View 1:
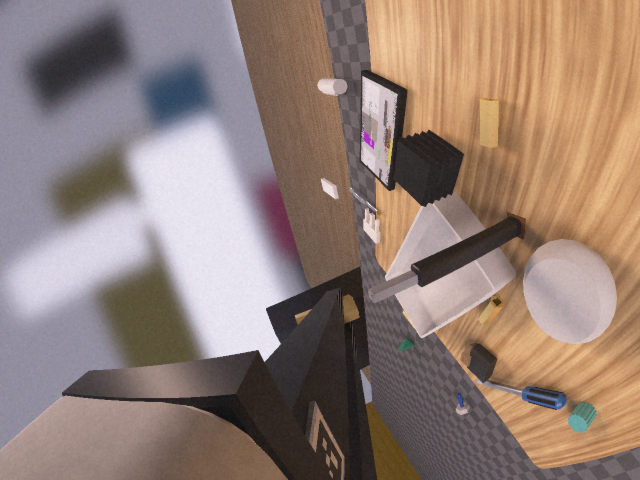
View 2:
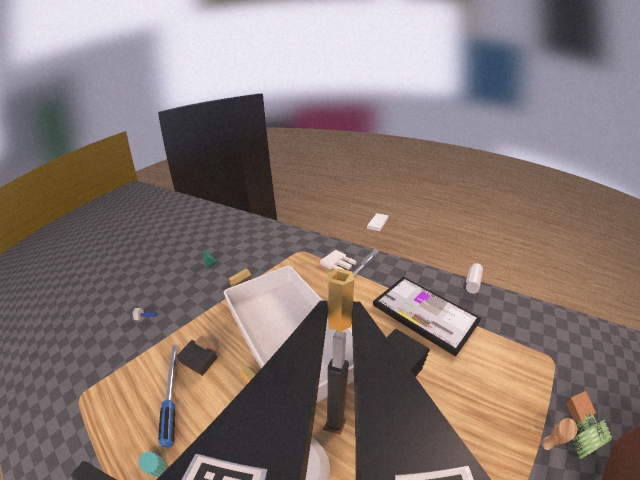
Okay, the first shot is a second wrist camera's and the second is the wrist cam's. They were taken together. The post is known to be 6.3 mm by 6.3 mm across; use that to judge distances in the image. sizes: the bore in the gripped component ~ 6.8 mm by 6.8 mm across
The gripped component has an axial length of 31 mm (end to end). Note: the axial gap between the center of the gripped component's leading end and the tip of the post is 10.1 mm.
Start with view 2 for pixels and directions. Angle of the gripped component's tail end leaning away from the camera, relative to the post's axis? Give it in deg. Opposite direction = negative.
0
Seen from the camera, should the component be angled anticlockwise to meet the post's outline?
Yes
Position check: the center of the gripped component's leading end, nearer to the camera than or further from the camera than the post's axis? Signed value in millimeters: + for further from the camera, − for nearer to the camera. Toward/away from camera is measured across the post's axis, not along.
-1.7
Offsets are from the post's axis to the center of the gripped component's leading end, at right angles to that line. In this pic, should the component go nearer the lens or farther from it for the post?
Farther
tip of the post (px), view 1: [370, 296]
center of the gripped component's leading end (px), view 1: [354, 305]
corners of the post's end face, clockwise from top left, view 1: [367, 290], [371, 295], [372, 302], [368, 297]
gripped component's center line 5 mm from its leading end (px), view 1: [345, 309]
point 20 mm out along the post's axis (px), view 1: [335, 310]
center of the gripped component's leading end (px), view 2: [339, 323]
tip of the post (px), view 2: [339, 333]
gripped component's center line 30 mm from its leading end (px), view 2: [340, 277]
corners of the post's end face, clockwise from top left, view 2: [336, 329], [345, 331], [342, 337], [333, 335]
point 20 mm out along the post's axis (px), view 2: [340, 307]
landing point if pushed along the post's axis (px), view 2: [338, 335]
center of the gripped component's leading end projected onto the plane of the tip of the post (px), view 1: [371, 298]
